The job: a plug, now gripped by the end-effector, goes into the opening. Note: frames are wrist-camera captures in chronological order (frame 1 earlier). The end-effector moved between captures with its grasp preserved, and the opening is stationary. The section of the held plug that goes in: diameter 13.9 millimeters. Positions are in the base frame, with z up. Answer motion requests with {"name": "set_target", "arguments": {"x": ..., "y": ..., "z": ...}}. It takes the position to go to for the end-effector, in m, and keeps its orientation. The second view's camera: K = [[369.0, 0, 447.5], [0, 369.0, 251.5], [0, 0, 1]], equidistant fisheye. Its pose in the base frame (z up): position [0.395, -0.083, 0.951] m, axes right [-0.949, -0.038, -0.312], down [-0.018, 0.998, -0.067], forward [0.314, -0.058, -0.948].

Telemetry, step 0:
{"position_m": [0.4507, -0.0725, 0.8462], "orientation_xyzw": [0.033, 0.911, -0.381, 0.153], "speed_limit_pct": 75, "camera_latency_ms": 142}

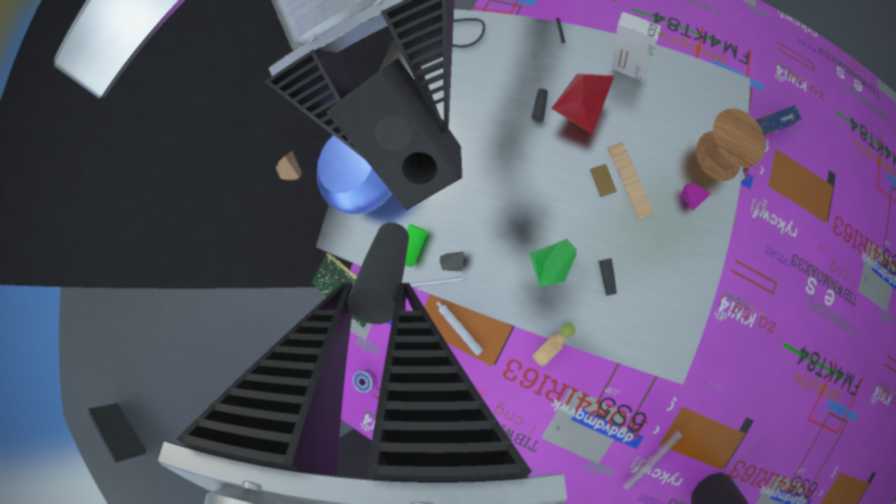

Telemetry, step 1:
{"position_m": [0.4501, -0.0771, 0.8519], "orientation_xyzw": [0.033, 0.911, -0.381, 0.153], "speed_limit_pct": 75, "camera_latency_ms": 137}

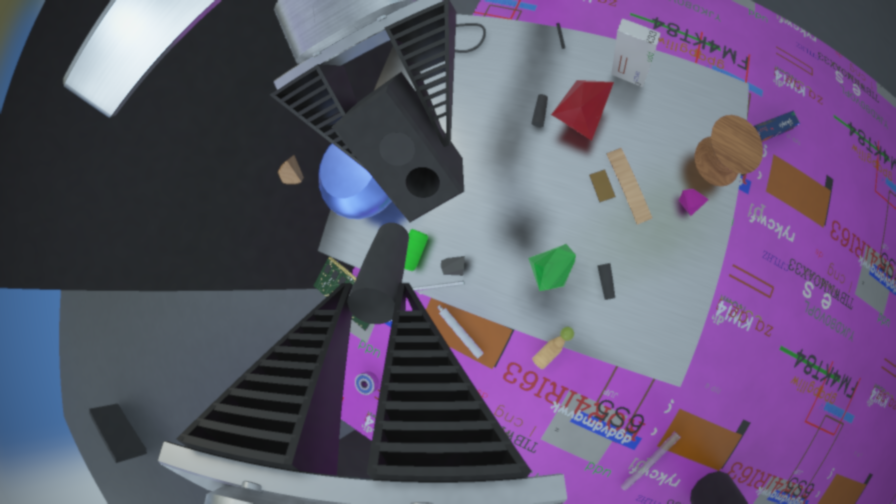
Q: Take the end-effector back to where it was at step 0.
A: {"name": "set_target", "arguments": {"x": 0.4507, "y": -0.0725, "z": 0.8462}}
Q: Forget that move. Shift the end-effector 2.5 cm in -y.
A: {"name": "set_target", "arguments": {"x": 0.4501, "y": -0.1021, "z": 0.8519}}
